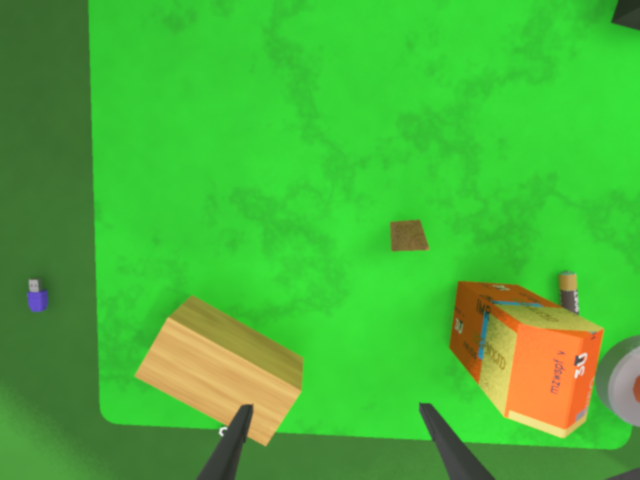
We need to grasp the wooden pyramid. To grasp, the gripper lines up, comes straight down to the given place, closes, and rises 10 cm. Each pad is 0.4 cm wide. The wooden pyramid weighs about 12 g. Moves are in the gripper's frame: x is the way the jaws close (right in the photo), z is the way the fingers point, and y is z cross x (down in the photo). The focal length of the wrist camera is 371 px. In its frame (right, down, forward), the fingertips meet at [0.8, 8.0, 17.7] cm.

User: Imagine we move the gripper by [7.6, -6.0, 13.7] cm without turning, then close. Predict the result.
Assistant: It's held firmly, and lifts cleanly.

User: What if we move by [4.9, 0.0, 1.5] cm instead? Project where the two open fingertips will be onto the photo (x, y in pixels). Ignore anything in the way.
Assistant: [352, 389] and [504, 387]

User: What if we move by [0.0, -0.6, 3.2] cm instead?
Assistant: [262, 363] and [403, 362]

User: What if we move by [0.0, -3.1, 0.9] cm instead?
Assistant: [254, 338] and [416, 337]

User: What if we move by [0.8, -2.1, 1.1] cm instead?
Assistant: [272, 355] and [431, 354]

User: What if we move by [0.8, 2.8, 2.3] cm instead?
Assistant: [276, 429] and [420, 428]

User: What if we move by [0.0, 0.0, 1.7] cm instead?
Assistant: [258, 388] and [410, 387]

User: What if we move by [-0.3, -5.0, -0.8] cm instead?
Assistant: [240, 313] and [422, 312]

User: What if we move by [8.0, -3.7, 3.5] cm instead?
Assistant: [405, 307] and [545, 306]
